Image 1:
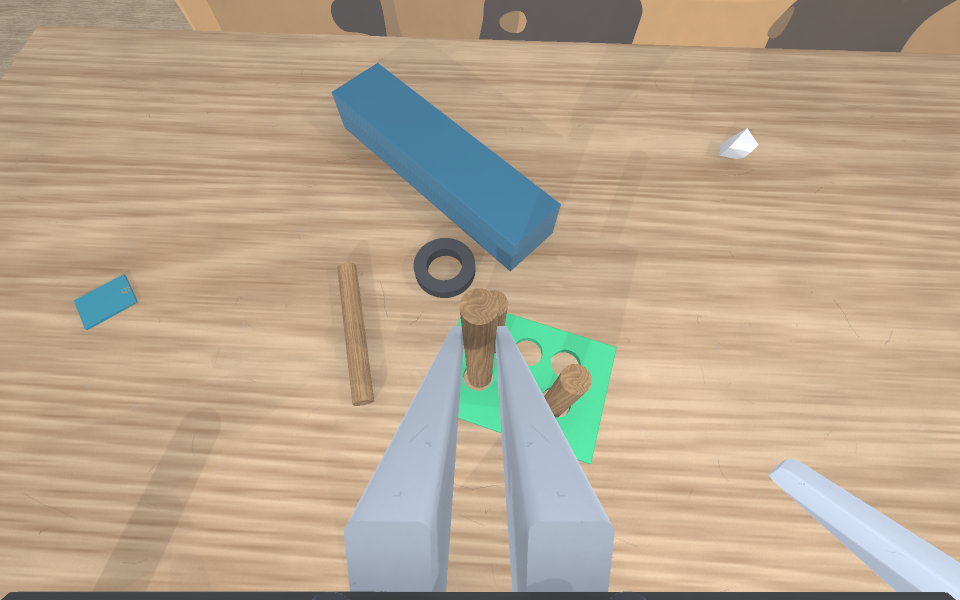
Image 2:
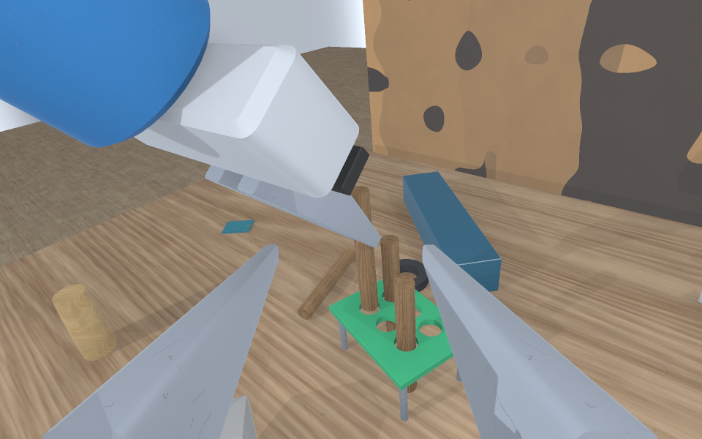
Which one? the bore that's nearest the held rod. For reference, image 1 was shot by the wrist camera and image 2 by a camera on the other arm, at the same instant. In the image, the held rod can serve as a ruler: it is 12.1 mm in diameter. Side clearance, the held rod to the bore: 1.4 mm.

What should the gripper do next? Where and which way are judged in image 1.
It's lined up and straight, so guide it straight in.
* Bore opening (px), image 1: (478,375)
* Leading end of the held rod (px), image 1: (479,375)
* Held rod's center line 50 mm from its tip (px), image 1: (479,345)
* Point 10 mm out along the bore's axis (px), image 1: (478,370)
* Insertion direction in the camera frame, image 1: [0.00, 0.40, 0.92]
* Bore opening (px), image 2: (369,307)
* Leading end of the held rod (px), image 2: (369,305)
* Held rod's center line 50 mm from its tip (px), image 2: (364,245)
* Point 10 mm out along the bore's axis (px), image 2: (368,296)
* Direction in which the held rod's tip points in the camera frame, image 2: [0.10, 0.86, 0.51]
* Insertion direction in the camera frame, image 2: [0.09, 0.86, 0.51]
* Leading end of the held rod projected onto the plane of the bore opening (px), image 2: (370,307)
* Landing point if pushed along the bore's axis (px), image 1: (479,376)
